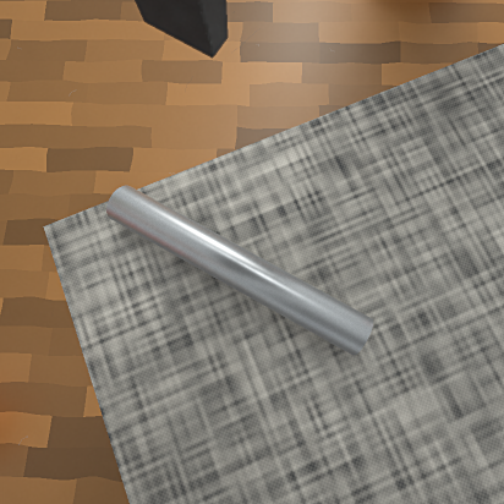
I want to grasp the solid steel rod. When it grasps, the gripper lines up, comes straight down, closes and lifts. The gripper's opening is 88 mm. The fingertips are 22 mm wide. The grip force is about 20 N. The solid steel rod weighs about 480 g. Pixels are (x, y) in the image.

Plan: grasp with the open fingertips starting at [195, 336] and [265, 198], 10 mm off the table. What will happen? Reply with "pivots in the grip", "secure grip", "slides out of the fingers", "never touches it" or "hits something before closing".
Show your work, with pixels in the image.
Way in: clear.
The fingers overlap it by 13 mm from their tips.
Width at the pads: 23 mm
Once gripped, the pads press on it head-on.
Weight: about 480 g
Center of mass: [236, 267], 4 mm horizontally from the middle of where it's gripped
The pads can hold that.
Answer: secure grip
